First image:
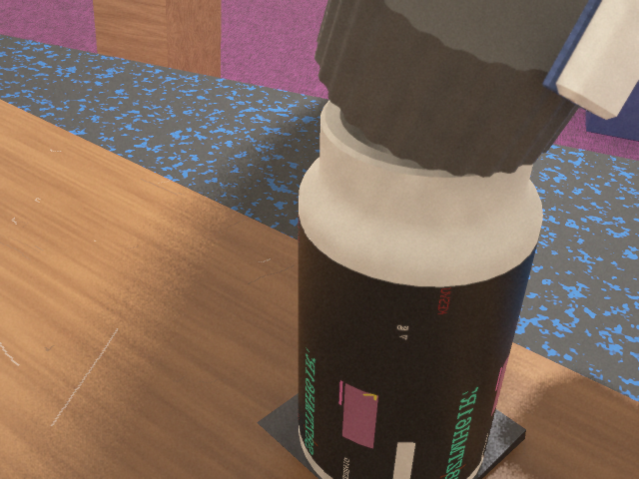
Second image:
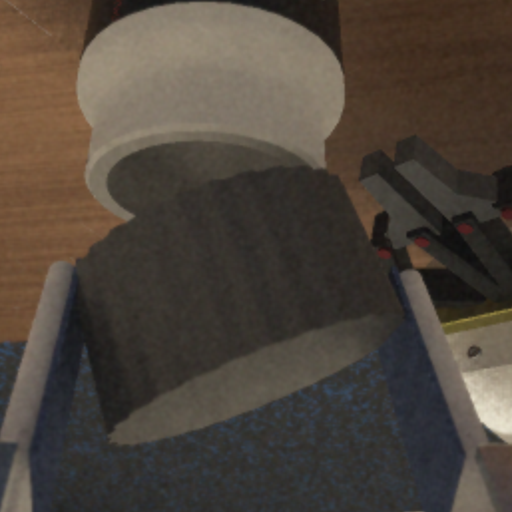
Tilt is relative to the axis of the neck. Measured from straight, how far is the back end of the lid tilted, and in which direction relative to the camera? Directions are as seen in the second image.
1.9°, away from the camera
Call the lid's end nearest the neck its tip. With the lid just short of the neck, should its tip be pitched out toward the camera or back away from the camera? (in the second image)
Back away from the camera
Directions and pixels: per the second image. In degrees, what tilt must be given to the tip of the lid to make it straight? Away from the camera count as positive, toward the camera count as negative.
+1.9°
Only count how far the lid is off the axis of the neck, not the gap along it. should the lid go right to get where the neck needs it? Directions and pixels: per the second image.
no
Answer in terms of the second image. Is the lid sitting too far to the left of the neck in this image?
No
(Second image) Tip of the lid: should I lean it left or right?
Right.
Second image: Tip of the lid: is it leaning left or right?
Left.
